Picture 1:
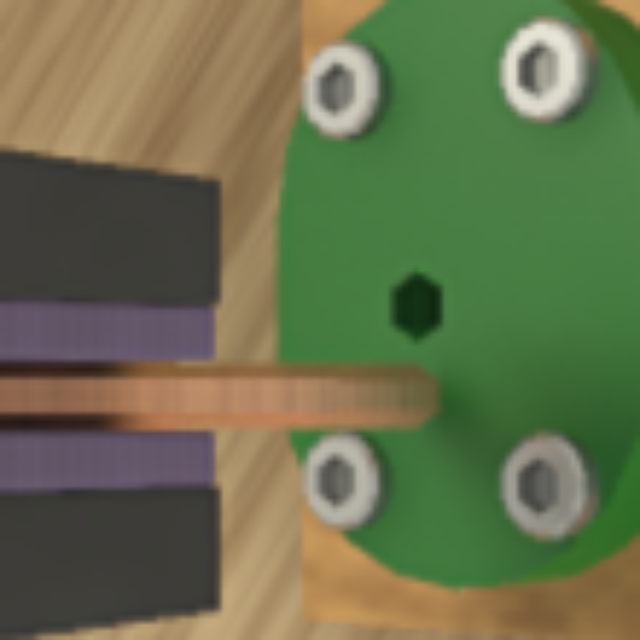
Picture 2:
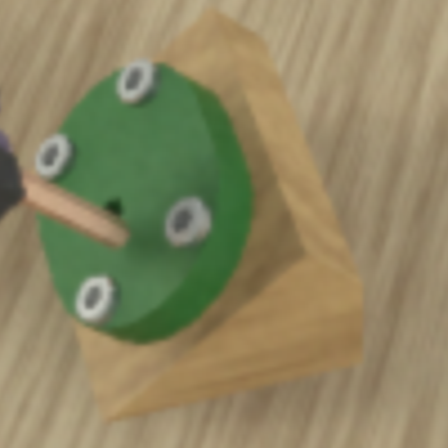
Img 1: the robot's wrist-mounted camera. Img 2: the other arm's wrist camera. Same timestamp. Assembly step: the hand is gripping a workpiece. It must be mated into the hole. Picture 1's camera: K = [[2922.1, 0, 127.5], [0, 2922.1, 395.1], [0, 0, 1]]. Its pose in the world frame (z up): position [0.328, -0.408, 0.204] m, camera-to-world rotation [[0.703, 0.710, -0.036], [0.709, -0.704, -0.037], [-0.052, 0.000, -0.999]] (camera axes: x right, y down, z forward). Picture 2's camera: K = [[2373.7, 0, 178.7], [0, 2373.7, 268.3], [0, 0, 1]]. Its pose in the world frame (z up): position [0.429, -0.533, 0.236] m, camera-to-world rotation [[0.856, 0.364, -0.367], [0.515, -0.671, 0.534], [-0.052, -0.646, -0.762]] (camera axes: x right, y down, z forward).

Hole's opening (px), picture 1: (416, 306)
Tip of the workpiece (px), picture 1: (420, 395)
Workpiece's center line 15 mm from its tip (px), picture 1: (224, 395)
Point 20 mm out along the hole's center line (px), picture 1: (151, 297)
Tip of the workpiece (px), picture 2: (120, 235)
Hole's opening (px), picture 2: (110, 214)
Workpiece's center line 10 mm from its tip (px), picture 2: (51, 200)
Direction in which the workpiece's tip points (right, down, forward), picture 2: [0.68, 0.34, 0.65]
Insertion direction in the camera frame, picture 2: [0.68, 0.34, 0.65]
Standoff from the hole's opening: 1.2 mm
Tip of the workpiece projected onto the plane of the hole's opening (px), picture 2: (128, 239)
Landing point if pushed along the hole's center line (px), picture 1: (434, 395)
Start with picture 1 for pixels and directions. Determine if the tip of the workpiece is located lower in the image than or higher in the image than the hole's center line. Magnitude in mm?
4.6 mm lower
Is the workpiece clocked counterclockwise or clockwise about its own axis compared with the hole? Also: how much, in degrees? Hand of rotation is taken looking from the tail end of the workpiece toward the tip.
Unclear from this view: probably between 12° clockwise and 17° counterclockwise. A closer look or another angle would help.
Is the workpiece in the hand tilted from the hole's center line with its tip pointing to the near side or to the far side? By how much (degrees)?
0°
